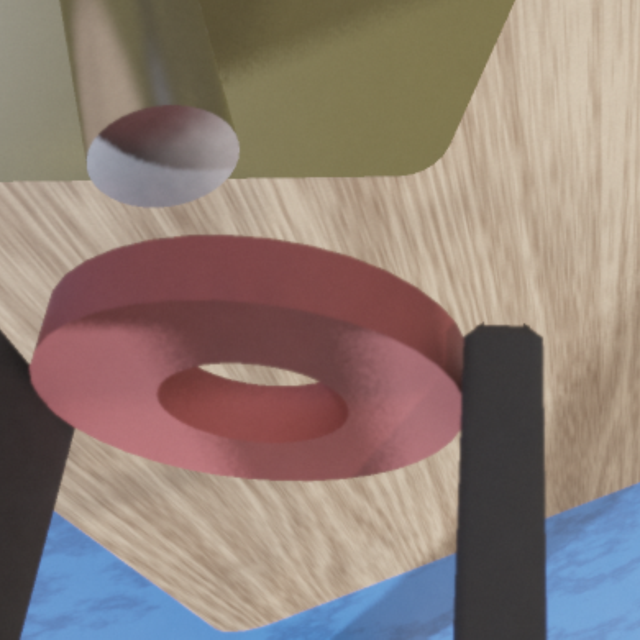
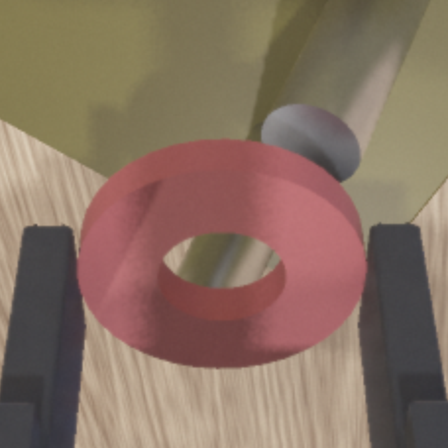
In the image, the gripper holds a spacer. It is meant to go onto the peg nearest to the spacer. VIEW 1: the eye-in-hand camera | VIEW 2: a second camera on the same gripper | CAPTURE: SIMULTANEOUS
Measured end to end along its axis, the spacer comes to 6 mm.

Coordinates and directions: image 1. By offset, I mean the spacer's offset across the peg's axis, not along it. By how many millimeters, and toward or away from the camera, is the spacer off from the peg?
1.1 mm away from the camera.
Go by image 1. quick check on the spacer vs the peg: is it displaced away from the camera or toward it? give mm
away from the camera, 1.1 mm
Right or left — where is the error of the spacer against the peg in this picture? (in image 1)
Right
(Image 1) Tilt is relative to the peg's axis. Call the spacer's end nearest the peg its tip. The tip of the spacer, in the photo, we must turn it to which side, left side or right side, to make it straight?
left
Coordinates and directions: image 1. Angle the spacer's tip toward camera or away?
away
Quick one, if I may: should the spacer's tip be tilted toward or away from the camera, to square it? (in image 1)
Away
